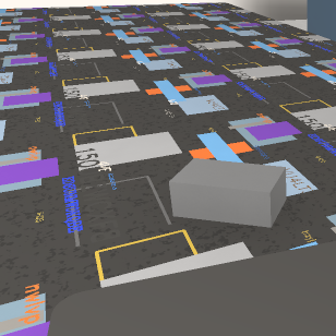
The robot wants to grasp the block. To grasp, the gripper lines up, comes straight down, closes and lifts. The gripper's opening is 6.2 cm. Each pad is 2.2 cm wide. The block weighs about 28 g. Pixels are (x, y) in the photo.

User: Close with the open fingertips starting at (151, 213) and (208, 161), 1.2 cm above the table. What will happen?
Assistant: It's held firmly, and lifts cleanly.
